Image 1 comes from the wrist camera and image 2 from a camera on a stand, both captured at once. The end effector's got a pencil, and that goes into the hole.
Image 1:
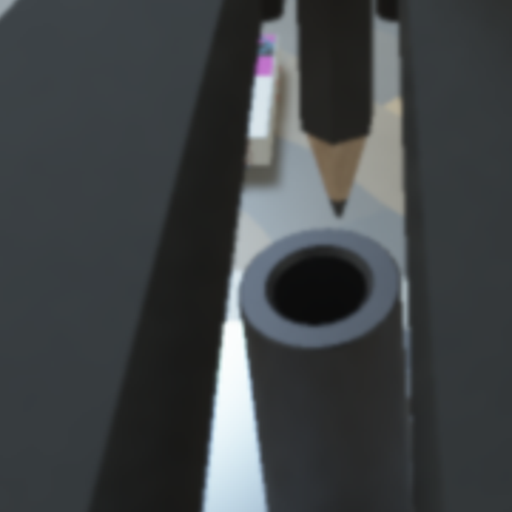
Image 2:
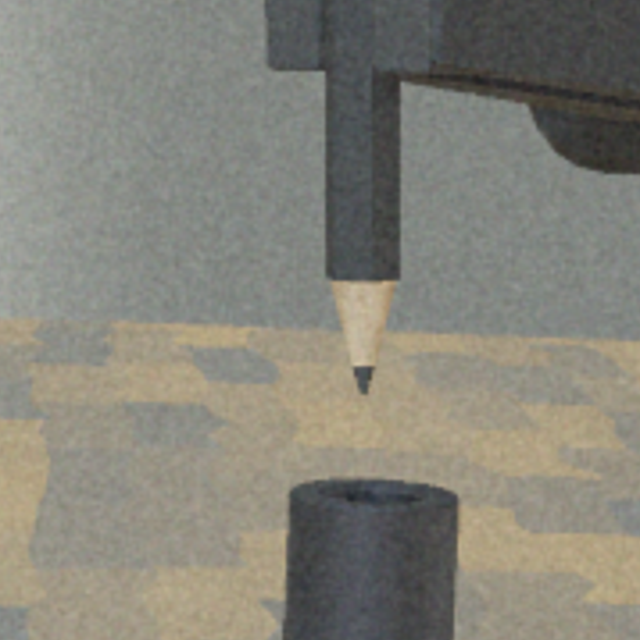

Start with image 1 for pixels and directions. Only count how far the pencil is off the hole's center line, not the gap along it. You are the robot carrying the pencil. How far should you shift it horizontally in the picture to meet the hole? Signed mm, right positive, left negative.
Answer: -3.1 mm
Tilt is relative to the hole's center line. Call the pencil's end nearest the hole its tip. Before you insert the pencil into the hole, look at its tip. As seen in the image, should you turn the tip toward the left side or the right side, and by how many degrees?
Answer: The right side, 3.3 degrees
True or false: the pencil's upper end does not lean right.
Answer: false
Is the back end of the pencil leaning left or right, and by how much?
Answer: Right, 3.3°
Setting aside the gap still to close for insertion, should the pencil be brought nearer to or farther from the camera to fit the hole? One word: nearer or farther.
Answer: farther
